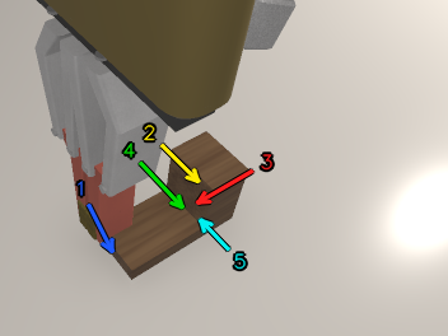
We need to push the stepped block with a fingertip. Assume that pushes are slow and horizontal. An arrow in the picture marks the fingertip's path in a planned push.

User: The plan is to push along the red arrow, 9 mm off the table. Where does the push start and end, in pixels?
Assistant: From [251, 171] to [198, 202]

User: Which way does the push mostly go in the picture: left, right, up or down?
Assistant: left

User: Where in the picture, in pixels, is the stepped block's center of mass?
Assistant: [186, 200]

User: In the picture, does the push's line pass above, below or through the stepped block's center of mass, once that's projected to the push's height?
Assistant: Through it

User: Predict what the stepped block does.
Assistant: It slides along with almost no turn.
